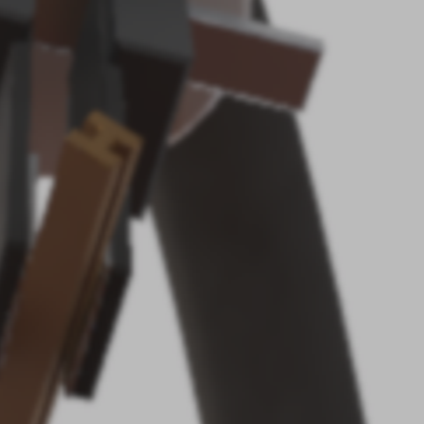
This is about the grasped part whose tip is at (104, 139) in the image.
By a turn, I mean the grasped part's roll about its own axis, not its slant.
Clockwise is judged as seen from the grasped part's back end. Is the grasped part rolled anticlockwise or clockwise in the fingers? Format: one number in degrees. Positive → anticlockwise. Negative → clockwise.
+28
